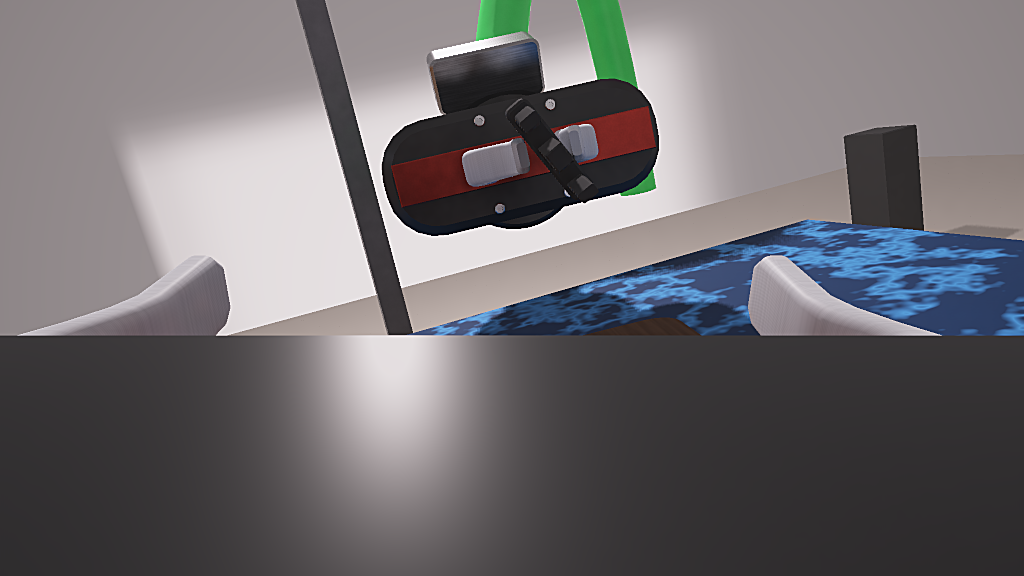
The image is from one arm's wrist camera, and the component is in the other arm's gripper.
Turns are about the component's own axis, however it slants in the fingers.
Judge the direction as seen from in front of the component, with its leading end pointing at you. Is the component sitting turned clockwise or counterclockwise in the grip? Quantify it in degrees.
counterclockwise, 28°
